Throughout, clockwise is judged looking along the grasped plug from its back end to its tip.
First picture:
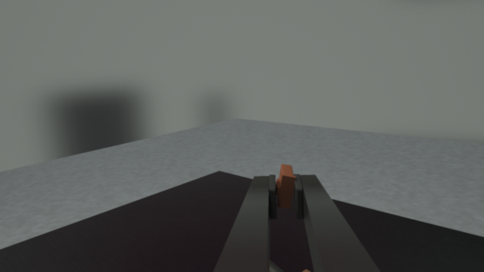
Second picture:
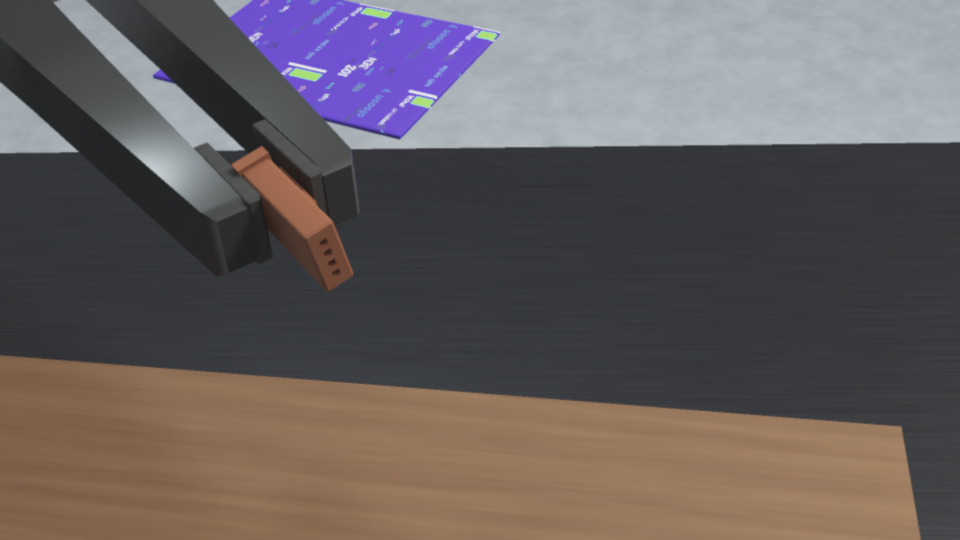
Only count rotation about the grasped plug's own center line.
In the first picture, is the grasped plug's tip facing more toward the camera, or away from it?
Away

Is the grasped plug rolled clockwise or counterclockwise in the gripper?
Clockwise
